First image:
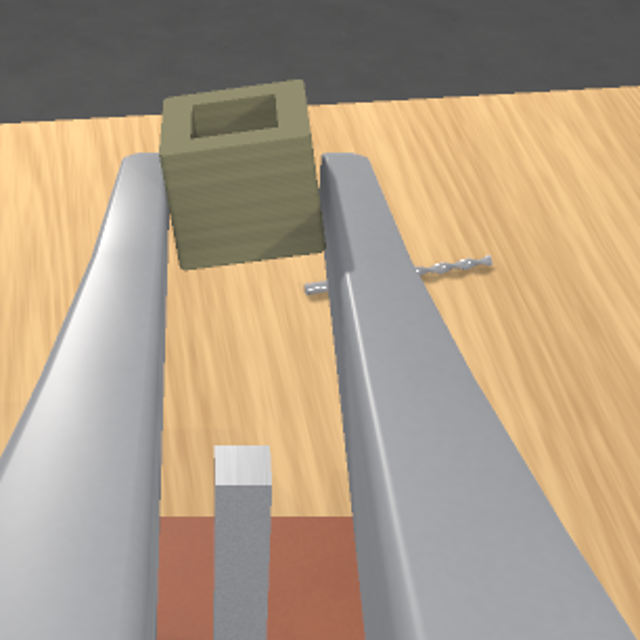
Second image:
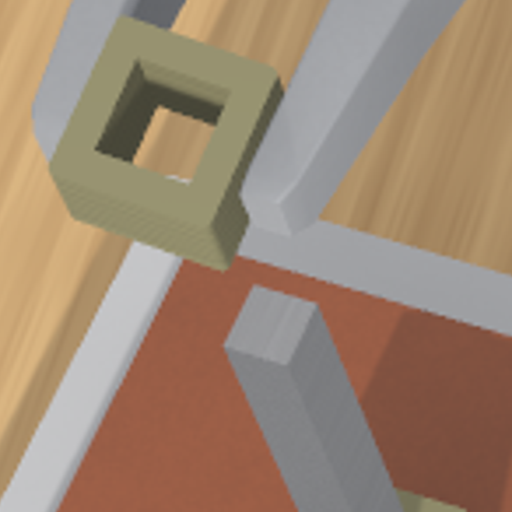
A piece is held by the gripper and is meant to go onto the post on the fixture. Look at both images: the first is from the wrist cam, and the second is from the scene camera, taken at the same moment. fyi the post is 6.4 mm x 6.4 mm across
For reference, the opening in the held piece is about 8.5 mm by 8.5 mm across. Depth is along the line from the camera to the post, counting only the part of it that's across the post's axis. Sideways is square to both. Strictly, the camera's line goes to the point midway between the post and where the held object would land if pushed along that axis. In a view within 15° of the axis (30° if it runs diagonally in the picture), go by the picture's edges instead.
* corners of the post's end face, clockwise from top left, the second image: [253, 284], [317, 303], [287, 365], [223, 346]
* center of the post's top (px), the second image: [270, 324]
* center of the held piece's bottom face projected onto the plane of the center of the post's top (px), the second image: [258, 338]
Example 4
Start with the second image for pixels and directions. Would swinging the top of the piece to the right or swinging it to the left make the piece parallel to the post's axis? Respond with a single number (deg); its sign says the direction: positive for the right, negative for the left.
0
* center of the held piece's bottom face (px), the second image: [183, 167]
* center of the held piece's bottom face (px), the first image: [251, 229]
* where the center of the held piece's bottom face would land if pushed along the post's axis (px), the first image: [246, 455]
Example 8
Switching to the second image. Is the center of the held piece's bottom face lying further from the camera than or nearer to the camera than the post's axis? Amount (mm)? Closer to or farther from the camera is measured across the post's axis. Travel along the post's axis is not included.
nearer, 0.7 mm
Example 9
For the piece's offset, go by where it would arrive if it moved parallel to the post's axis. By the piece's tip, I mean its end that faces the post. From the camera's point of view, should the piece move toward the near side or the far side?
Toward the far side.
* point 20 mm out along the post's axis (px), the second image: [224, 219]
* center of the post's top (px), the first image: [242, 465]
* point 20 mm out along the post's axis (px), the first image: [245, 328]
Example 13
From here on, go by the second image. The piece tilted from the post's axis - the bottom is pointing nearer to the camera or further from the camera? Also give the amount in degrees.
further, 12°
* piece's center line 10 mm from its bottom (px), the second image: [167, 130]
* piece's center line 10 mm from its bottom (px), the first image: [237, 140]
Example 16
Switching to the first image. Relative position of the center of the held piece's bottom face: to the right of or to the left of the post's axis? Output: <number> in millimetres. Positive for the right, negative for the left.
0.4
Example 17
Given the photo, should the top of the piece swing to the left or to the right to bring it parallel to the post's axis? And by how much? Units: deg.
right, 9°
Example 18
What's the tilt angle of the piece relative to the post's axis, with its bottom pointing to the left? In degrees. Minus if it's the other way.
-9
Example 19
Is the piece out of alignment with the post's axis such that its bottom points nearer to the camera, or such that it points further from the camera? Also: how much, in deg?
nearer, 8°
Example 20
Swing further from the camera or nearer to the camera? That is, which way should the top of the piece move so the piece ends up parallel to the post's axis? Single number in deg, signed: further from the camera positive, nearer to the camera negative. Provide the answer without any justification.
-8
